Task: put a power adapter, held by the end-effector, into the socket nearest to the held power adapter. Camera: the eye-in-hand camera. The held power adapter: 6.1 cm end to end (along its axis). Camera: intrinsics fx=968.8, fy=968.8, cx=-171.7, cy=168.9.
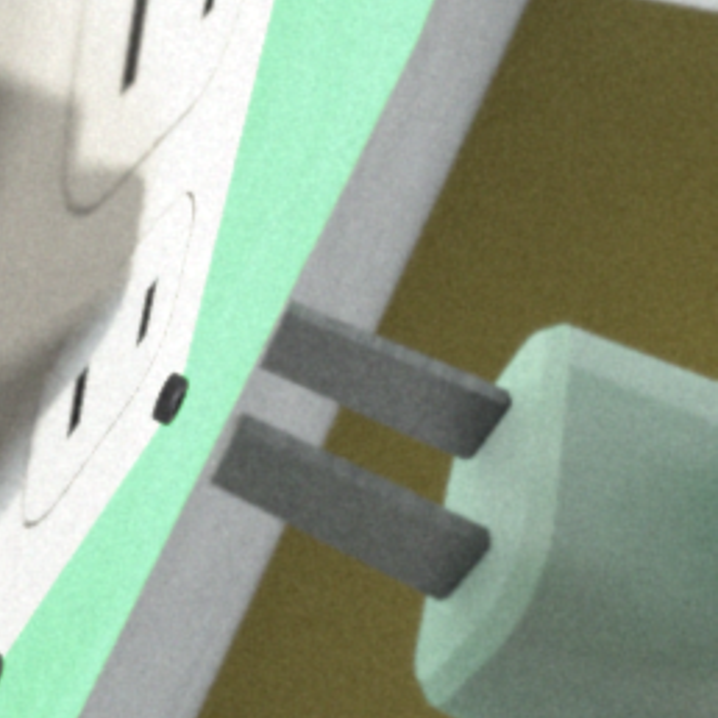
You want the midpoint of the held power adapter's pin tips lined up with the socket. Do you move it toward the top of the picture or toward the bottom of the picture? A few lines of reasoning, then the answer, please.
Leading end at [246, 385], socket at [113, 355]
Gap along the axis ≈ 10.8 mm
Pushed straight in, it lands at [107, 322]
Its miss has a component of 28.0 px toward the top of the picture
Scale that way ≈ 12.41 px/mm
Offset = 28.0 / 12.41 = 2.3 mm
Answer: Down

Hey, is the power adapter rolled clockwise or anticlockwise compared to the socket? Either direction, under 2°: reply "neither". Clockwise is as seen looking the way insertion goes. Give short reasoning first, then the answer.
Across its leading end, its midline runs from [233, 412] to [260, 356]
Matched to the socket, that would run from [233, 412] to [260, 356]
So it's rolled about 0°
Answer: neither

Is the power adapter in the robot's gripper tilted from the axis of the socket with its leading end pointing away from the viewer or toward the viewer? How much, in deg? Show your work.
If it were straight, the power adapter would be seen about 83° from end-on
It's seen about 91° from end-on
Its back end leans 91 - 83 = 8° away from the viewer, so its leading end points toward the viewer
Answer: Toward, 8°

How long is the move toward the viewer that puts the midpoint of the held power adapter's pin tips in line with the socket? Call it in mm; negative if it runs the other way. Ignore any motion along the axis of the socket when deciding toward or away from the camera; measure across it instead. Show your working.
Leading end at [246, 385], socket at [113, 355]
Gap along the axis ≈ 10.8 mm
Pushed straight in, it lands at [107, 322]
Its miss has a component of 19.2 px toward the viewer
Scale that way ≈ 3.12 px/mm
Offset = 19.2 / 3.12 = 6.2 mm
Answer: -6.2
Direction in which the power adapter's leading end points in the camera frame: [-0.83, -0.37, 0.42]
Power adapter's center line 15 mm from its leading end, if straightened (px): [482, 492]
